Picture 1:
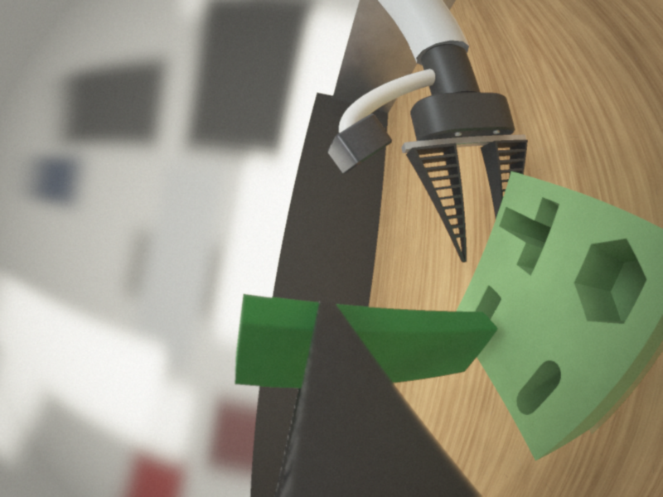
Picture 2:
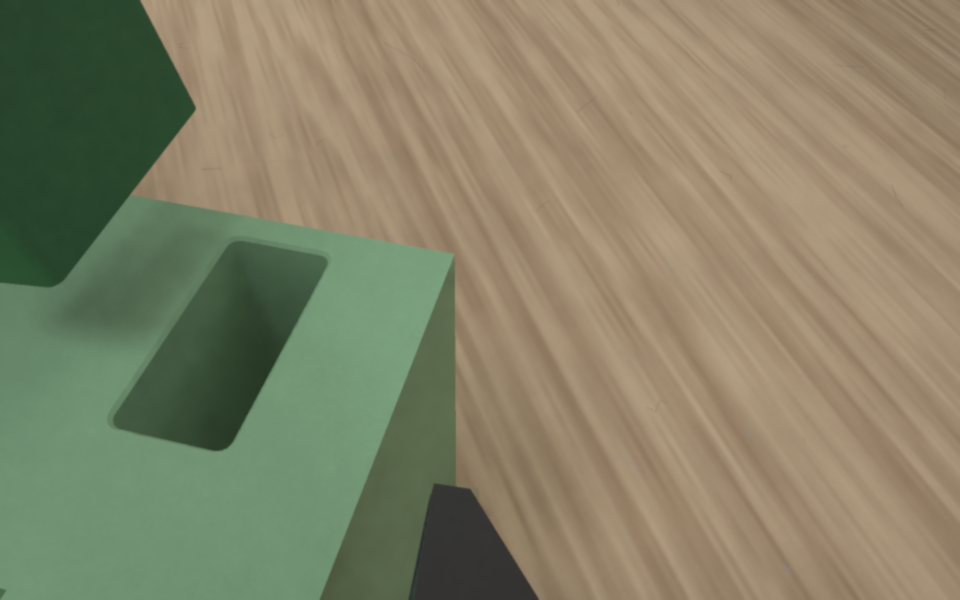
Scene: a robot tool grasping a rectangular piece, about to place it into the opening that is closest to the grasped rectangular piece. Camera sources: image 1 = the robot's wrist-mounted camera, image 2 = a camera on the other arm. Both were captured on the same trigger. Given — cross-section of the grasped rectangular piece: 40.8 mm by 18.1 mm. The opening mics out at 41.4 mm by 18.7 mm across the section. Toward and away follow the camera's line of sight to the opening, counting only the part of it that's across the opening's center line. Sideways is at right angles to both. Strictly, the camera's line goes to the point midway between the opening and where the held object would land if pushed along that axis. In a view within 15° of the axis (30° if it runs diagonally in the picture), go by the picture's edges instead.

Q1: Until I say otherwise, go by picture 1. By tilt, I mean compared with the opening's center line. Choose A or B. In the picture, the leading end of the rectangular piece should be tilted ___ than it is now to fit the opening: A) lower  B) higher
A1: A
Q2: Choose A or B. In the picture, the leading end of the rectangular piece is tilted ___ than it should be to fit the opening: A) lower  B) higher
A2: B
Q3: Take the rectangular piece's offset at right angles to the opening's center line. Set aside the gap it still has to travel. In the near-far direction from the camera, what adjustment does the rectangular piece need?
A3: Move it farther from the camera.
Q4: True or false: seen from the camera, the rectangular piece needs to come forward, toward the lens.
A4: False
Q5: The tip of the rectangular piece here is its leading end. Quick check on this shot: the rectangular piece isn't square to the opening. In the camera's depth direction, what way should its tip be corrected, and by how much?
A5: Toward the camera, 11°
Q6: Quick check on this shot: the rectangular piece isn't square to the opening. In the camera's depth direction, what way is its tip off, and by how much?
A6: Away from the camera, 11°
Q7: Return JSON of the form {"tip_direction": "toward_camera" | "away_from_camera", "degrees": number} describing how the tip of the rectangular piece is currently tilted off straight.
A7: {"tip_direction": "away_from_camera", "degrees": 11}
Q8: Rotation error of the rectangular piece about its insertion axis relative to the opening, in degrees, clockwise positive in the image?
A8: +2
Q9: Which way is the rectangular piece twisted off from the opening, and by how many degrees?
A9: Clockwise, 2°
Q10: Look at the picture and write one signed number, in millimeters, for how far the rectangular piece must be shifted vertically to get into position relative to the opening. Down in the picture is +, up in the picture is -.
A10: -20 mm
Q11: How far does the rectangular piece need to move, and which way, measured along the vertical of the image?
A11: 20 mm toward the top
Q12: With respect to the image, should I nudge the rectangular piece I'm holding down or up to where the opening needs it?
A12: up
